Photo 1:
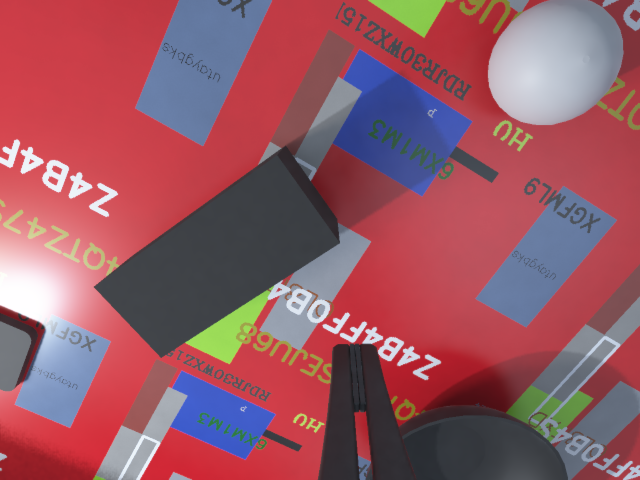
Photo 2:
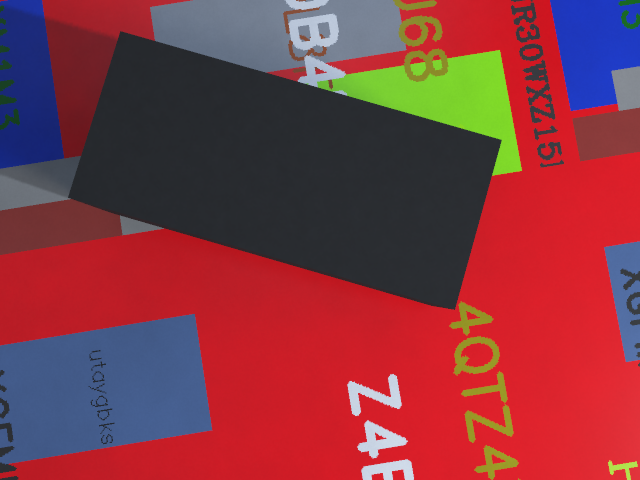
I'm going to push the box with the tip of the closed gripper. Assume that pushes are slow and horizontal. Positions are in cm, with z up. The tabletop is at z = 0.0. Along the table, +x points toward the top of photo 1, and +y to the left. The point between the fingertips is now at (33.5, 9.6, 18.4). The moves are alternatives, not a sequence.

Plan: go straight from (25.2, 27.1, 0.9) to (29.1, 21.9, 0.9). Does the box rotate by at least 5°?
No.

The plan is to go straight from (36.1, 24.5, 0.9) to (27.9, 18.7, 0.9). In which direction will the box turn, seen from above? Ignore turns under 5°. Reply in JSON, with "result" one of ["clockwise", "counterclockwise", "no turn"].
{"result": "counterclockwise"}

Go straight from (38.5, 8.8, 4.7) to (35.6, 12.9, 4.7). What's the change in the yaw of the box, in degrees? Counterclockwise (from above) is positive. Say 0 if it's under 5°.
0
